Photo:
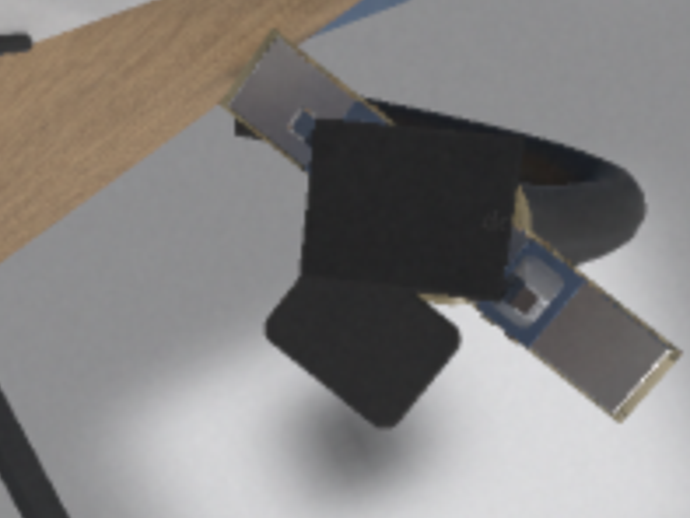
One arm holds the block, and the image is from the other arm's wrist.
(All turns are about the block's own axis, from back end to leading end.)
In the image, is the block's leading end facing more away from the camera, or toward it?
Toward

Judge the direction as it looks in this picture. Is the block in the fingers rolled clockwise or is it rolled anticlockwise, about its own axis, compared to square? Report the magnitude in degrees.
Anticlockwise, 32°
